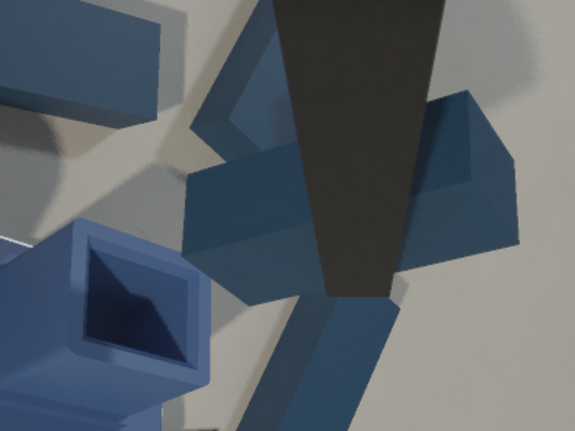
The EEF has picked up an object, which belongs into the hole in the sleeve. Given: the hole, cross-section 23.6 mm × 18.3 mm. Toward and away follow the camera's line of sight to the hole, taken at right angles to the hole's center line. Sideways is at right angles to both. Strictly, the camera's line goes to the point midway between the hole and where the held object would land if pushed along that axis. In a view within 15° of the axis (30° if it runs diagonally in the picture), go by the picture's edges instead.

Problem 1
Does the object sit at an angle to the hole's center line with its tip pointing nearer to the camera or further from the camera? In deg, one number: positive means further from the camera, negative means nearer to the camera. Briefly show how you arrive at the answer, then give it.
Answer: If it were straight, the object would be seen about 45° from end-on
It's seen about 60° from end-on
Its back end leans 60 - 45 = 15° further from the camera, so its tip points nearer to the camera
So: -15
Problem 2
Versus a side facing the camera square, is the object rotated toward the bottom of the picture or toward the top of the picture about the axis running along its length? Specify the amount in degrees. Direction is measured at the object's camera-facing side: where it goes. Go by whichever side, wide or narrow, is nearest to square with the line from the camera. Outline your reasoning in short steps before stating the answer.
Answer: Across its tip, its midline runs from (216, 283) to (220, 203)
Square to the camera, that would run from (230, 286) to (206, 198)
So it's rolled about 34° toward the top of the picture
So: Up, 34°
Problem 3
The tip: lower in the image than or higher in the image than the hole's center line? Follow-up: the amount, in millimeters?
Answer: Higher, 3.9 mm
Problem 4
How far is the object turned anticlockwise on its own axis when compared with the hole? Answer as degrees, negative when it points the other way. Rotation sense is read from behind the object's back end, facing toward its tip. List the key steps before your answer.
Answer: Across its tip, its midline runs from (216, 283) to (220, 203)
Matched to the hole, that would run from (218, 284) to (219, 202)
So it's rolled about 4° clockwise
So: -4
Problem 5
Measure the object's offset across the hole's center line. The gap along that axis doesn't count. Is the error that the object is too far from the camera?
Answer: No
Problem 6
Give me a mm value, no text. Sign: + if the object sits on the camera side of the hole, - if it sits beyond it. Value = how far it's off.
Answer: 2.2
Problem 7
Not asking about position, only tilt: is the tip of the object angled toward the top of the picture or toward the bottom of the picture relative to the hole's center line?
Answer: Up
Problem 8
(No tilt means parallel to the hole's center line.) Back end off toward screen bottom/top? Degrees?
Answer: Toward screen bottom, 11°
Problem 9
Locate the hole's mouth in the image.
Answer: (144, 304)
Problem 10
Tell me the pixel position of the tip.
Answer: (218, 242)
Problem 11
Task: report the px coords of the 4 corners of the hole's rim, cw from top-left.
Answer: (94, 245), (192, 277), (191, 361), (90, 333)
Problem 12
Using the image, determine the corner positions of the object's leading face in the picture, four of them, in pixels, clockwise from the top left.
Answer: (186, 174), (252, 230), (248, 306), (180, 256)
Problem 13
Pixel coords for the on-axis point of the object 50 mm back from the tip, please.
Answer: (484, 172)
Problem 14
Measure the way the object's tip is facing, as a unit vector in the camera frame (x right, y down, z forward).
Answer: [-0.89, 0.17, 0.44]
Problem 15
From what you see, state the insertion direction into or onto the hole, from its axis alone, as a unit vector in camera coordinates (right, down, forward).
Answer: [-0.70, 0.24, 0.67]
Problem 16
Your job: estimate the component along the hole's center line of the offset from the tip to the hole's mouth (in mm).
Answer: 28.4 mm
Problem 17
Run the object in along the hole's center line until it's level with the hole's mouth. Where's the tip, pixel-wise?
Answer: (127, 290)
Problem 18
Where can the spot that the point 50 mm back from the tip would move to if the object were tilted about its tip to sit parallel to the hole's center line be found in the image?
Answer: (433, 130)
